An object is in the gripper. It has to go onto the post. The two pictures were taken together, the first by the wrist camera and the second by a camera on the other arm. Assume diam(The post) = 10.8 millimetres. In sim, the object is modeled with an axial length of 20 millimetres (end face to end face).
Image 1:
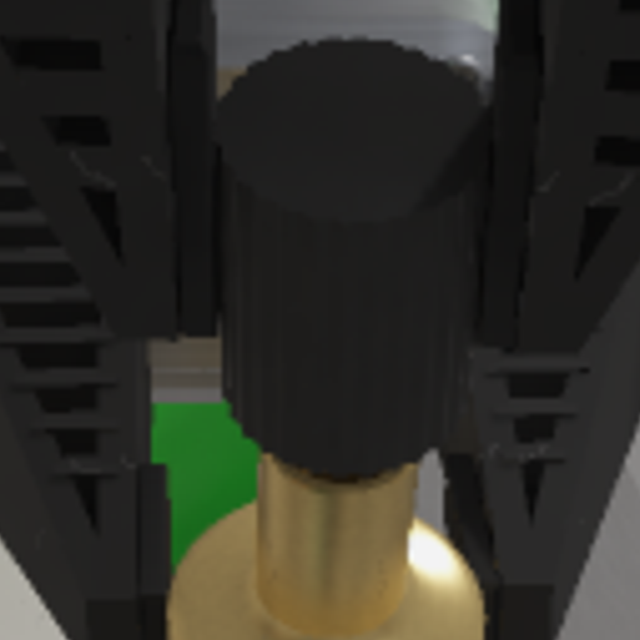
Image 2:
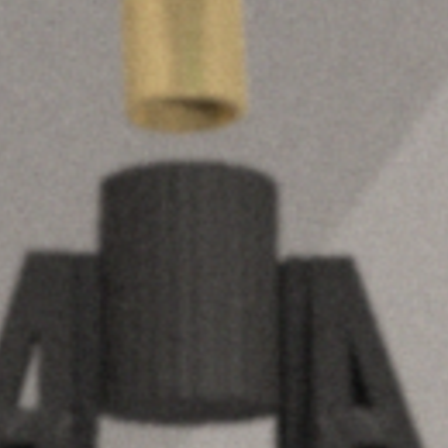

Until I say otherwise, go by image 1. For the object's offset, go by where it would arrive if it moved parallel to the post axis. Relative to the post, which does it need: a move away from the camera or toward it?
away
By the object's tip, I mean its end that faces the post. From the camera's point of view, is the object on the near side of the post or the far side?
The near side.
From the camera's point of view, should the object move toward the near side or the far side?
Toward the far side.
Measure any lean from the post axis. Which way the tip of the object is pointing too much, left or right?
It points too much to the right.
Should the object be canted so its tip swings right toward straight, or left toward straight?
Left
